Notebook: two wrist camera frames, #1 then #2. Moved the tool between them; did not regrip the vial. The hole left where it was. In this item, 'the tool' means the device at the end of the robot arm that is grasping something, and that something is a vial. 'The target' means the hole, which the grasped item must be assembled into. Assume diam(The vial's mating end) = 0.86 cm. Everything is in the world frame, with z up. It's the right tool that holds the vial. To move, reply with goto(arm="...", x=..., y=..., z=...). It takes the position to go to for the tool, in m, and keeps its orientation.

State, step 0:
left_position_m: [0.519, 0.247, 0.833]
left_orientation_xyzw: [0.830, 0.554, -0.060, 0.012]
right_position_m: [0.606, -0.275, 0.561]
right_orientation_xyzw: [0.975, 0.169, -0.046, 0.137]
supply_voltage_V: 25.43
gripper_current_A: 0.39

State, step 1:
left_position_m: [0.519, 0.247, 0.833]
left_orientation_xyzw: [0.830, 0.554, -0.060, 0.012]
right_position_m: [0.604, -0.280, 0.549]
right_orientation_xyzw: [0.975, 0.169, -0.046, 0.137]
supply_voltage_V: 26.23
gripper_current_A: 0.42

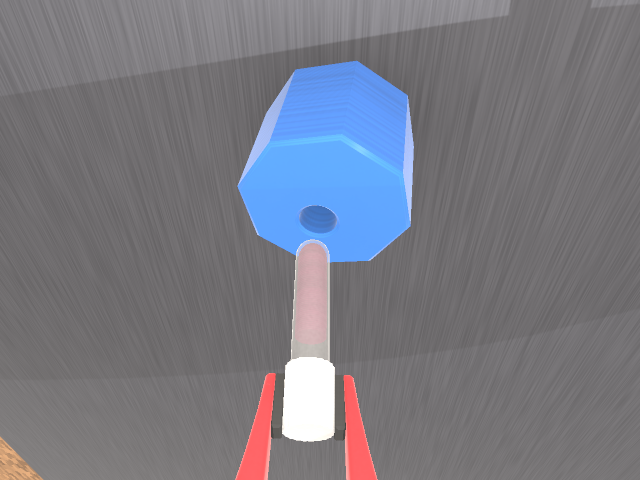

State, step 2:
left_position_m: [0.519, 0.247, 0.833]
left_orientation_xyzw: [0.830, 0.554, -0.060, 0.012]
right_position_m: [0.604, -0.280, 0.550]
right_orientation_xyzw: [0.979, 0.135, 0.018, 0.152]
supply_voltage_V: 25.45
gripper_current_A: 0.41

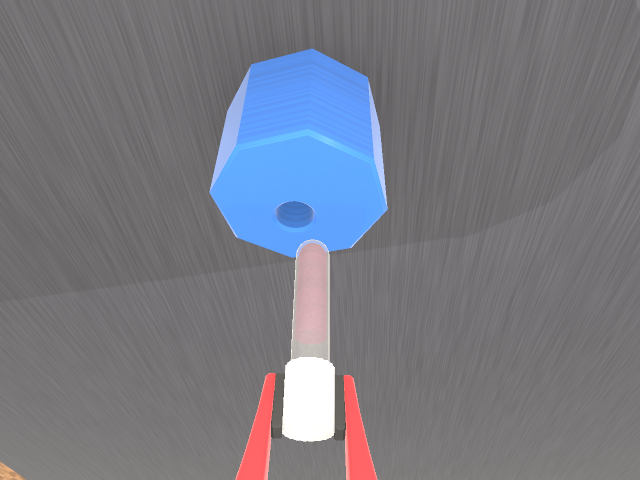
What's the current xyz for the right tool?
[0.604, -0.280, 0.550]
